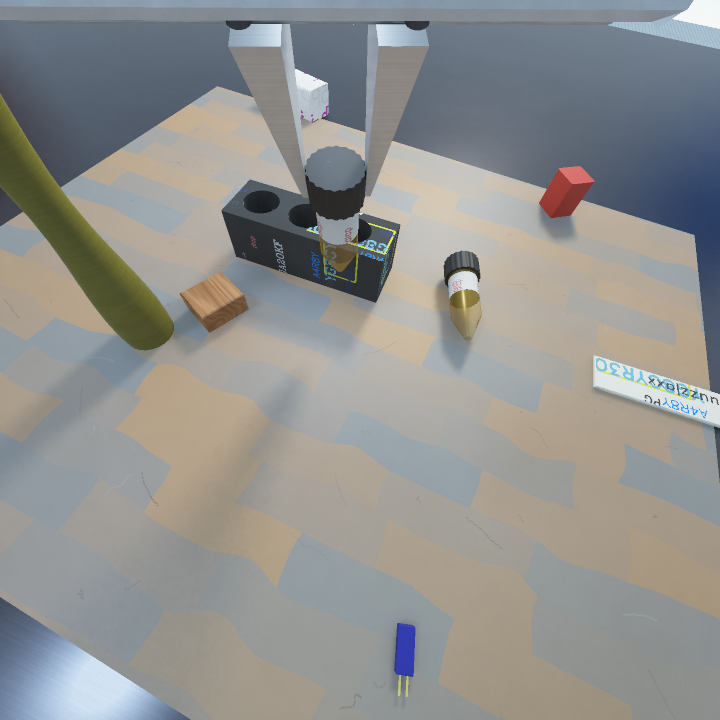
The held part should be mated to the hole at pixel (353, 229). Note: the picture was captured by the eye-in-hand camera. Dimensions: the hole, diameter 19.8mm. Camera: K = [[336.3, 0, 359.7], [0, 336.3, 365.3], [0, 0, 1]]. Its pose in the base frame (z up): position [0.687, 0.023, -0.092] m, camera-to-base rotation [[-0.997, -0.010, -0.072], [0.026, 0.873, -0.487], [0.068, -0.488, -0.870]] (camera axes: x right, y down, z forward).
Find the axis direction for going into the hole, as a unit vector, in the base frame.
[0.00, 0.00, -1.00]

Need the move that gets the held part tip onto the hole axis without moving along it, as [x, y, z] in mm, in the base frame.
[-7.0, -29.8, 0.0]

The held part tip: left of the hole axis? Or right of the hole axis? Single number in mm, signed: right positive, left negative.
-5.9

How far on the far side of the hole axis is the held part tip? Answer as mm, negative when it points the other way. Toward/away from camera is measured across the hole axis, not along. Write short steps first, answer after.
Bottom at (340, 268), hole at (353, 229)
Gap along the axis ≈ 1.6 mm
Pushed straight in, it lands at (339, 270)
Its miss has a component of 41.6 px closer to the camera
Scale that way ≈ 1.38 px/mm
Offset = 41.6 / 1.38 = 30.1 mm
=> -30.1

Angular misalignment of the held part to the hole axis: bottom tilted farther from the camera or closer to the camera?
farther
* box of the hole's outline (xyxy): [334, 217, 371, 242]
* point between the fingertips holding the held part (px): (336, 193)
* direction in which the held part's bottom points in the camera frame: [-0.03, 0.34, 0.94]
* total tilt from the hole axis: 10°
